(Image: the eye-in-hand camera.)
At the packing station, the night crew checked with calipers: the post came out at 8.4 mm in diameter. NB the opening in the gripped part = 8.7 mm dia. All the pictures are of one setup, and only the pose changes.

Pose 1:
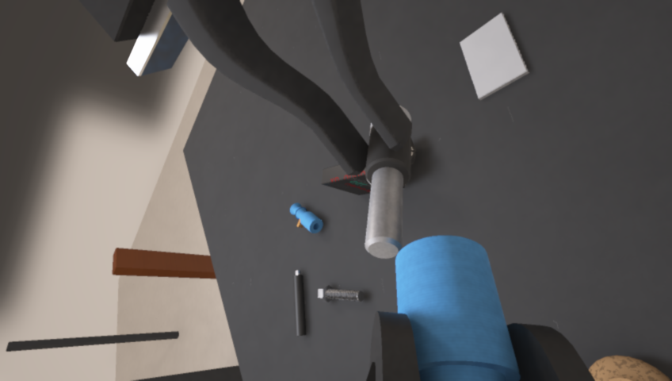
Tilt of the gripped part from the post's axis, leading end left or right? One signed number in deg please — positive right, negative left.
-4
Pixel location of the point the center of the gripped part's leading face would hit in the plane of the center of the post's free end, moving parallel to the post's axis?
[439, 253]
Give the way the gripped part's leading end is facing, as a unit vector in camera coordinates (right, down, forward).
[0.08, -0.73, 0.68]

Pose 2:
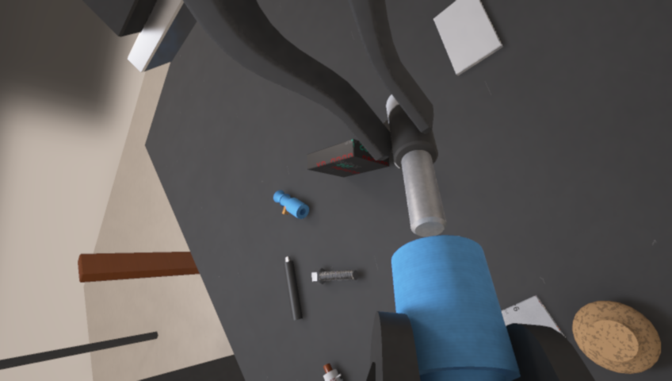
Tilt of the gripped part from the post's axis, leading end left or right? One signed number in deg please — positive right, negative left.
0
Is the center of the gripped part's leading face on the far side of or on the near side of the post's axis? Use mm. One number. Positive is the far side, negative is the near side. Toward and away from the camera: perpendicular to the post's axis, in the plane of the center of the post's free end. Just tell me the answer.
-3
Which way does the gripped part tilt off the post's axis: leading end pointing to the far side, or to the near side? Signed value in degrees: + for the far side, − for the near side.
0
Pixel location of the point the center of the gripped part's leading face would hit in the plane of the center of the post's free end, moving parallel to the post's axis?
[429, 221]
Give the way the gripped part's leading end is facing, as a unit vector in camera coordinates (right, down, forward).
[0.02, -0.77, 0.64]

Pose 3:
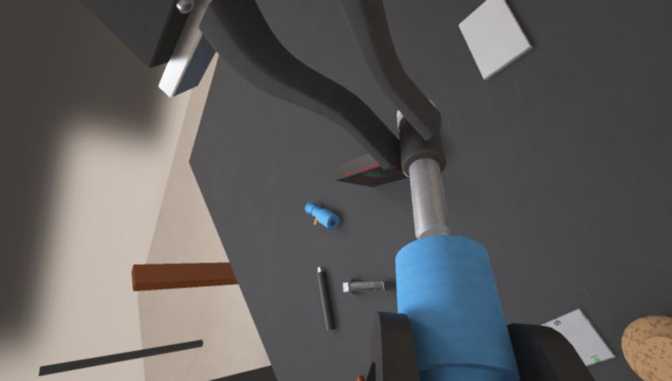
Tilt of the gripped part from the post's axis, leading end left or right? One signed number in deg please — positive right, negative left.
0
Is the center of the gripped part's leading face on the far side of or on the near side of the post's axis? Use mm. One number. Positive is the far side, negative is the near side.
-4
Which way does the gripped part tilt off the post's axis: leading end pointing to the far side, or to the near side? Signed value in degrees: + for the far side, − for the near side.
0
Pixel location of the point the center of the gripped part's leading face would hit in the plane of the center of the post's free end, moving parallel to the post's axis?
[435, 227]
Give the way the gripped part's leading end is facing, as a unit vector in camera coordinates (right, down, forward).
[0.08, -0.75, 0.66]

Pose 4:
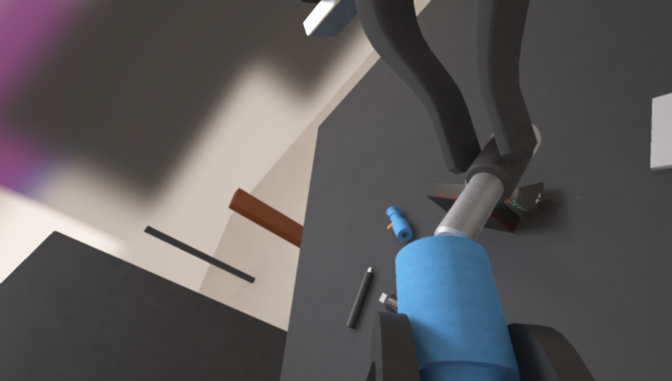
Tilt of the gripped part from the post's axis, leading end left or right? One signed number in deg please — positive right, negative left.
-33
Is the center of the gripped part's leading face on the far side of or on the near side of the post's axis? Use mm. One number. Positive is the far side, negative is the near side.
0
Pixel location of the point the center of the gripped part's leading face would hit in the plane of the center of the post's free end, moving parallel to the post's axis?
[450, 243]
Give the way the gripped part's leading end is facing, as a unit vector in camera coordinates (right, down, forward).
[0.08, -0.73, 0.68]
